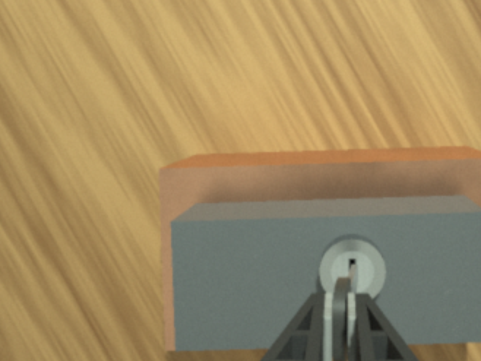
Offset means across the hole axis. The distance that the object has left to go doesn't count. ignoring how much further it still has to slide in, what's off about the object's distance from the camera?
it's too close

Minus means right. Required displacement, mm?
1 mm

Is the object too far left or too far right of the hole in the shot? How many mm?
Right, 1 mm

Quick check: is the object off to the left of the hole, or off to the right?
It's off to the right.

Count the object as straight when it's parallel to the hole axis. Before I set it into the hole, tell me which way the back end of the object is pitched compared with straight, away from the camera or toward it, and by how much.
Toward the camera by 4°

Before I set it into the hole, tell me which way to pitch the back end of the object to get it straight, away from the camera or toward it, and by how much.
Away from the camera by 4°

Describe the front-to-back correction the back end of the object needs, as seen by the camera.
Leaning away from the camera

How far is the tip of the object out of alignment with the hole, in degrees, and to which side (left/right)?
6 degrees, right
